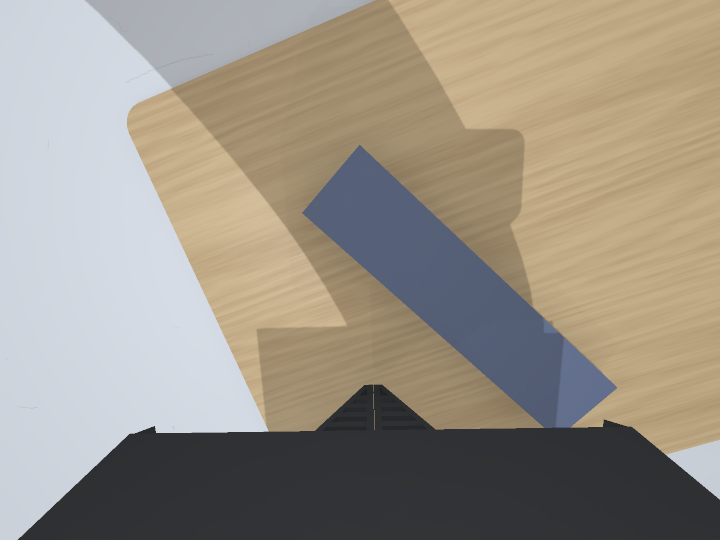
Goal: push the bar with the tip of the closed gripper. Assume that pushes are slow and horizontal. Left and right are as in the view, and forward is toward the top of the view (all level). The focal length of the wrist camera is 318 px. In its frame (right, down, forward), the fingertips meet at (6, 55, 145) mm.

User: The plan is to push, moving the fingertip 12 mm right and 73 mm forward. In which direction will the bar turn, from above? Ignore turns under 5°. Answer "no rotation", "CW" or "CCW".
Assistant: CW
